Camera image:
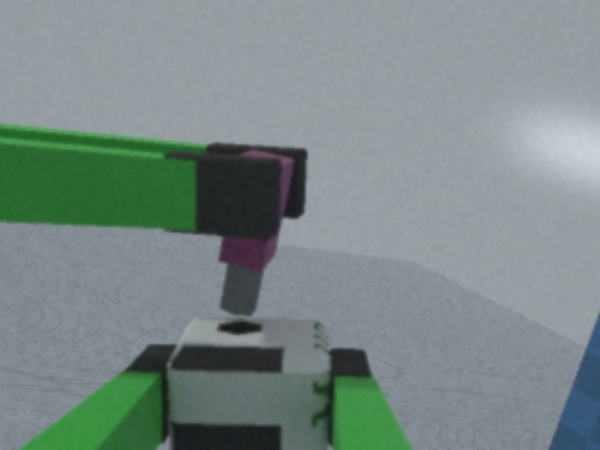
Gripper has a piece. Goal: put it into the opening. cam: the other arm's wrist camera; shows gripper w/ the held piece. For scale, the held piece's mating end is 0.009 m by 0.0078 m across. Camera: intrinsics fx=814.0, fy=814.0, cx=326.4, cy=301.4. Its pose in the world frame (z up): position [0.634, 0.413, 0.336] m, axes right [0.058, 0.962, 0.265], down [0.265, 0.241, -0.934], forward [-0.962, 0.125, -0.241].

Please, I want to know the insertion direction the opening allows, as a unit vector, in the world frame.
[0.00, 0.24, -0.97]
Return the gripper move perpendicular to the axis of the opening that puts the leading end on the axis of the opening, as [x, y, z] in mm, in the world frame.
[4.4, 0.7, 0.2]
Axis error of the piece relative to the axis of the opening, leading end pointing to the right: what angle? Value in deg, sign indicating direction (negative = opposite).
-11
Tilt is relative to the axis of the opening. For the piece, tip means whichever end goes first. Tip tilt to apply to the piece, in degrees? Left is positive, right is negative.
-11°
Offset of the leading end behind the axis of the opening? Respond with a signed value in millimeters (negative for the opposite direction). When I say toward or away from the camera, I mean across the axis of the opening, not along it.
+4.5
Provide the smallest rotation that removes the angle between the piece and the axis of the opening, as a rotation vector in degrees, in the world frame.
[11, -1, 0]
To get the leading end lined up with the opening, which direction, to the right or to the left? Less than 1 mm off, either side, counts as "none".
none
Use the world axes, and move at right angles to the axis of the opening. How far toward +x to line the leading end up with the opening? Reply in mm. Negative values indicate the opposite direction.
+4.4
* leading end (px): [237, 310]
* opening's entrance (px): [240, 327]
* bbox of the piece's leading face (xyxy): [220, 304, 254, 316]
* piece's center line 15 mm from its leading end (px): [249, 247]
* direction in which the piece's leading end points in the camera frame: [-0.21, 0.94, 0.26]
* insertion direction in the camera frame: [-0.03, 0.96, 0.26]
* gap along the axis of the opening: 2.8 mm
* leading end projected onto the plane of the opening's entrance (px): [237, 321]
